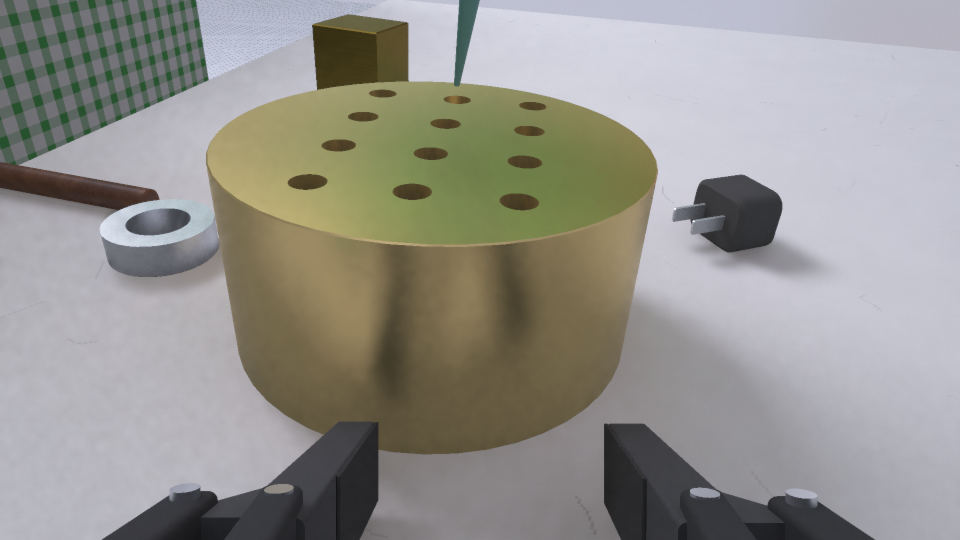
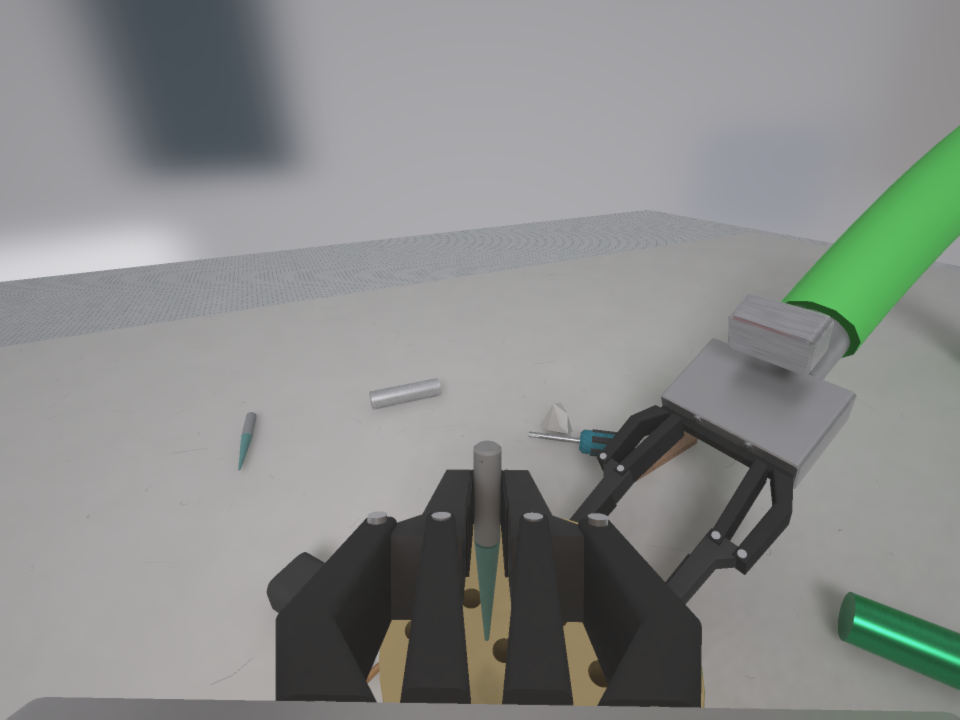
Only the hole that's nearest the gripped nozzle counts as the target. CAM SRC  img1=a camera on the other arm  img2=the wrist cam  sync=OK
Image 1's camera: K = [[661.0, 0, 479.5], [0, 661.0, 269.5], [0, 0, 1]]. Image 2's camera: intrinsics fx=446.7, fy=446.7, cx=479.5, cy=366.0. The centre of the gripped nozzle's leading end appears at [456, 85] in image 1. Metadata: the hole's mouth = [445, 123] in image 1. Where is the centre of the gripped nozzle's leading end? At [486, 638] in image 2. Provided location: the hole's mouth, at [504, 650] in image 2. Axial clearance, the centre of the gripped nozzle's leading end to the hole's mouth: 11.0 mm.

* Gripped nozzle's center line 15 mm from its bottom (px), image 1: [463, 40]
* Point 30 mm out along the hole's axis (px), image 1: [447, 29]
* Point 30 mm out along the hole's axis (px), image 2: [504, 605]
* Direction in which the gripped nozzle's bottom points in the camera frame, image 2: [0.00, 0.95, 0.32]
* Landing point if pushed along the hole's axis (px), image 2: [487, 654]
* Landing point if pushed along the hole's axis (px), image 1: [455, 117]
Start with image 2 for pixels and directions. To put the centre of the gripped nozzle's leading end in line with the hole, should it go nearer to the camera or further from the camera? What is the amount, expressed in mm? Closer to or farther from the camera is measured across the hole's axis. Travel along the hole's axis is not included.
2 mm further
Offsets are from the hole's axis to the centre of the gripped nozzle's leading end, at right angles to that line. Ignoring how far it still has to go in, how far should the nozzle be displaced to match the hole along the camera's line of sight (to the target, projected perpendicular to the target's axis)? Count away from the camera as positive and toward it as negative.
+2 mm
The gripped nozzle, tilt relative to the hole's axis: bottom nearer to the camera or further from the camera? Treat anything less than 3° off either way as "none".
Nearer
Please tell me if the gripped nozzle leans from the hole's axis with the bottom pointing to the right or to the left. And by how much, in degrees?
1° left
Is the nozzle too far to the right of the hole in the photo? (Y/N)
N
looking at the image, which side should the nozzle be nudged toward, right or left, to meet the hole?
right
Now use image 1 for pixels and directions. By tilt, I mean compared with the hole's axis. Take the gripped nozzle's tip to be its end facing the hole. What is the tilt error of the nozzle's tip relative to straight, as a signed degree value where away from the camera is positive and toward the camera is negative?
+6°
